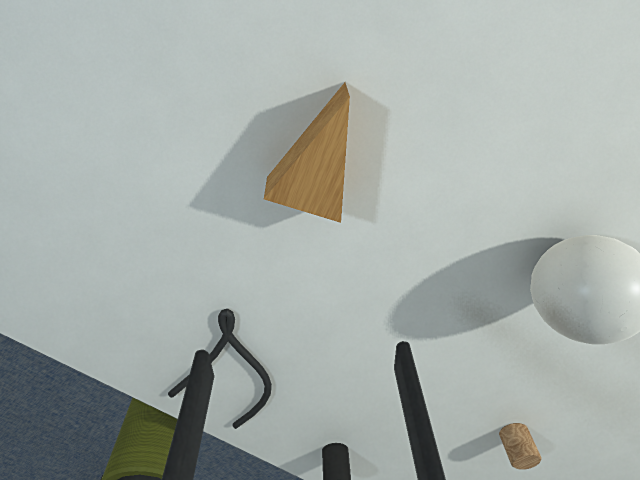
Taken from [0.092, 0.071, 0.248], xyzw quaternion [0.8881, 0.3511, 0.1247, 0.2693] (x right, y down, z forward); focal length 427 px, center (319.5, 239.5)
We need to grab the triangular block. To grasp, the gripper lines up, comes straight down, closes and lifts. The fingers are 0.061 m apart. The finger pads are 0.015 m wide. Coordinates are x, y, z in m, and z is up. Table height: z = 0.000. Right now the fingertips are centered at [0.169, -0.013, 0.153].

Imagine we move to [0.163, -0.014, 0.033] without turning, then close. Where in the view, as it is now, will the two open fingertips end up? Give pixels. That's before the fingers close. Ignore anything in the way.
[240, 187] and [349, 183]

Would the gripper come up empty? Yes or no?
Yes
